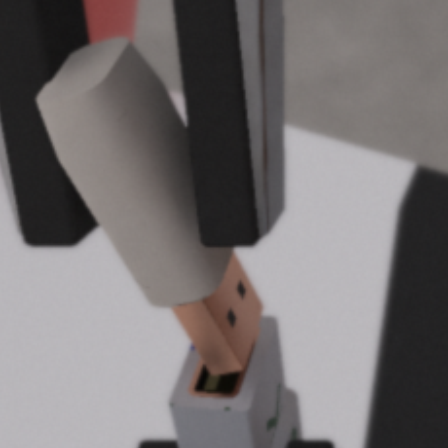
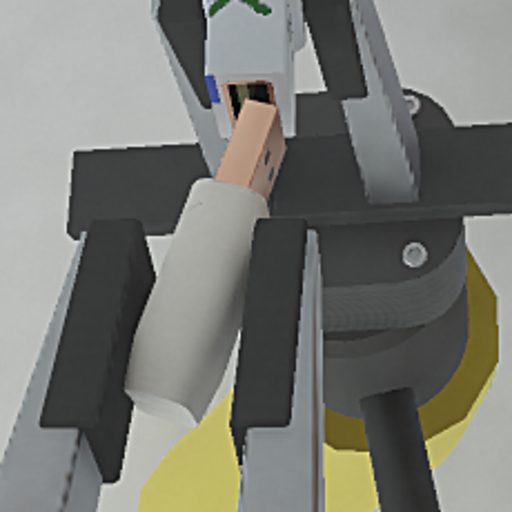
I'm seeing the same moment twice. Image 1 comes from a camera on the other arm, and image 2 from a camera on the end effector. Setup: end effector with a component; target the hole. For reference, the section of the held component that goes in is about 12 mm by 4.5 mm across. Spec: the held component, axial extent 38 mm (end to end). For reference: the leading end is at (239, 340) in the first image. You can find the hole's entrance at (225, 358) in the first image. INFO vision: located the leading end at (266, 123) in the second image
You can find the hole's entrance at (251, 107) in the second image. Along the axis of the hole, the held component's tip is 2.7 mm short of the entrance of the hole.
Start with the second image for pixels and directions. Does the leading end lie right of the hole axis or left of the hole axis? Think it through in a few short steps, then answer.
Leading end at (266, 123), hole at (251, 107)
Gap along the axis ≈ 2.7 mm
Pushed straight in, it lands at (266, 104)
Its miss has a component of 15.0 px right
Scale that way ≈ 7.75 px/mm
Offset = 15.0 / 7.75 = 1.9 mm
So: Right
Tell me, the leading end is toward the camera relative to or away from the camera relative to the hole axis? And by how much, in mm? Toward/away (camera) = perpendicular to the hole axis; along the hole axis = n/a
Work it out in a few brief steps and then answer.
The second image: leading end at (266, 123), hole at (251, 107)
The first image: leading end at (239, 340), hole at (225, 358)
Let g be the gap along the axis, d the offset away from the second image's camera, and s the offset to the right in the second image
s ≈ 1.9 mm
In the second image it looks 2.0 mm out along the axis: 0.88 g + 0.48 d = 2.0
In the first image it looks 1.9 mm out along the axis: 0.75 g - 0.6 d - 0.29 s = 1.9
Solving: g = 2.7 mm, d = -0.7 mm
So: Toward, 0.7 mm
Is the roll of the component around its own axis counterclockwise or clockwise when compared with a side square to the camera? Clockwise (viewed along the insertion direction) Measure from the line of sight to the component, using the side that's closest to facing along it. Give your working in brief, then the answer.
Across its leading end, its midline runs from (249, 119) to (283, 127)
Square to the camera, that would run from (250, 117) to (283, 129)
So it's rolled about 14° counterclockwise
So: Counterclockwise
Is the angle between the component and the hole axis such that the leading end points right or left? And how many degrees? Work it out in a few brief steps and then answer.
Leading end at (266, 123)
30 mm back along its center line: (186, 341)
If it were straight, that would be at (262, 350)
The difference has a component of 77.3 px left
At about 8.61 px/mm, that's 77.3 / 8.61 = 9.0 mm
Its rear end leans asin(9.0 / 30) = 17° that way, so its leading end points right
So: Right, 17 degrees
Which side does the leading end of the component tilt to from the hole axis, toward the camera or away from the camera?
Toward
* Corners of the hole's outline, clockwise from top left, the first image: (217, 325), (255, 327), (233, 395), (192, 392)
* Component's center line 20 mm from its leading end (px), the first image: (165, 212)
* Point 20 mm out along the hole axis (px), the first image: (202, 229)
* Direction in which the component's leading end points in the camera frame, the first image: [0.30, 0.73, 0.62]
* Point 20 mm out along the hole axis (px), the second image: (248, 250)
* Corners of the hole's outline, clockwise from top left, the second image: (226, 84), (267, 83), (274, 128), (237, 129)
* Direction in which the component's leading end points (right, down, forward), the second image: [0.26, -0.86, 0.44]
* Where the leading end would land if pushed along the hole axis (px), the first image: (241, 356)
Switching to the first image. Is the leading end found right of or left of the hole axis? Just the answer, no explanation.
Right
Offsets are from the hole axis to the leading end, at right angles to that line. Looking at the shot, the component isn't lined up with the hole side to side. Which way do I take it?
Left
